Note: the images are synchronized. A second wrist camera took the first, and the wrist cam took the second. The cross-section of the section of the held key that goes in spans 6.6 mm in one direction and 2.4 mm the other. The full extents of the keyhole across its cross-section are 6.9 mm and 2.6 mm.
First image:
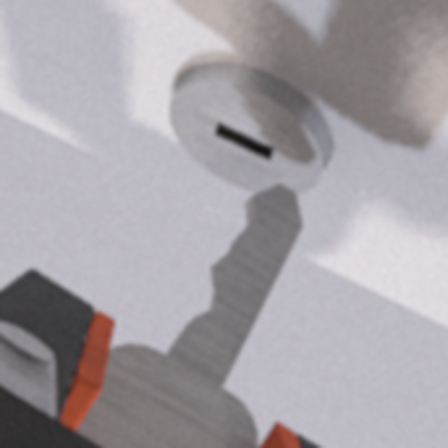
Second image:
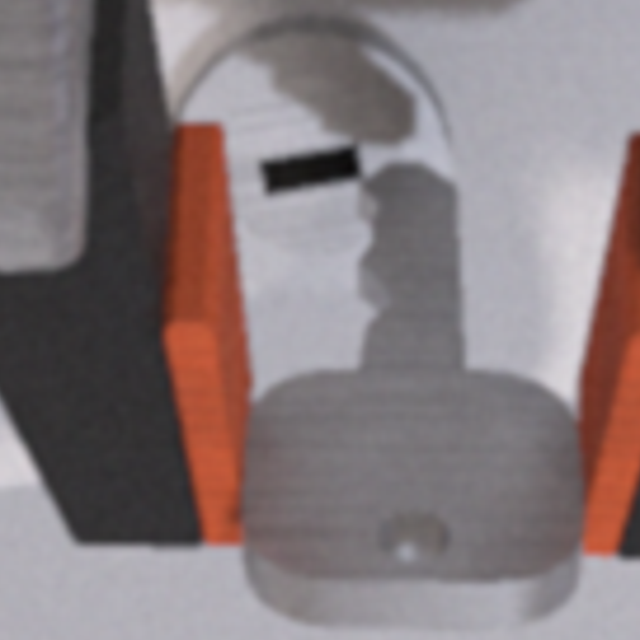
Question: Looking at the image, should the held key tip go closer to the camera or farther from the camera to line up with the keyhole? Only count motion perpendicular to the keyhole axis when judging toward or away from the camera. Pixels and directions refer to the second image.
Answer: farther
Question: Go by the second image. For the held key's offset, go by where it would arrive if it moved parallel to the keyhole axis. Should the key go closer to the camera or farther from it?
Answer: Farther
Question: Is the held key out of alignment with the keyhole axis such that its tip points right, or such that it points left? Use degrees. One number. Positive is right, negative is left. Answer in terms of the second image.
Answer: -1.4
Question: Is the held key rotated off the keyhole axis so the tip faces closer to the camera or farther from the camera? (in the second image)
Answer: closer
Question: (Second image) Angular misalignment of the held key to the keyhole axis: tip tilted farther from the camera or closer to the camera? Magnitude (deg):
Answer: closer, 5.2 deg
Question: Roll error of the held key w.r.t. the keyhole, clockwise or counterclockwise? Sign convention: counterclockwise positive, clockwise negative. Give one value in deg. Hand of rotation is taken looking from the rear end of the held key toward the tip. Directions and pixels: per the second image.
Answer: -11.7
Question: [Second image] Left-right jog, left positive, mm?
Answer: 6 mm
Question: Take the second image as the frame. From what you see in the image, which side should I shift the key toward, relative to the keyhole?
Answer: The left
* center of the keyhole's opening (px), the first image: [244, 141]
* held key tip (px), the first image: [284, 191]
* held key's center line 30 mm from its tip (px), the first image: [160, 434]
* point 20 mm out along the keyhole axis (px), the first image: [164, 284]
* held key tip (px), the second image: [404, 176]
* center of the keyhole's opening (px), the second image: [311, 169]
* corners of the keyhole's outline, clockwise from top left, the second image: [256, 160], [357, 142], [365, 179], [265, 196]
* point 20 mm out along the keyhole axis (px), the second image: [299, 322]
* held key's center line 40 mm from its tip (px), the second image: [414, 582]
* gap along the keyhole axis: 4 mm
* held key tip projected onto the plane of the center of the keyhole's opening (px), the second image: [405, 150]
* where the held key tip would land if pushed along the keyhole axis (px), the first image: [298, 165]
